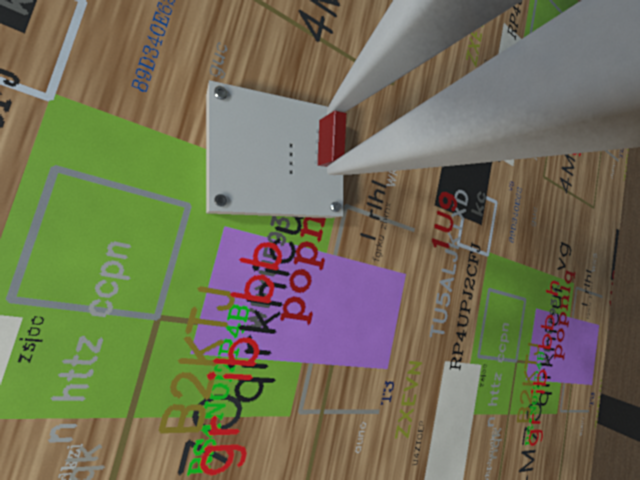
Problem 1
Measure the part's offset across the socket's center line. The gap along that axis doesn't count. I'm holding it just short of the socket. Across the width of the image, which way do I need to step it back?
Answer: To the left.
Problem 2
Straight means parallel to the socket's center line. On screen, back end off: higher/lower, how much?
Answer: Lower, 6°
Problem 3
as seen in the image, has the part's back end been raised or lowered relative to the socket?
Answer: it's been lowered.
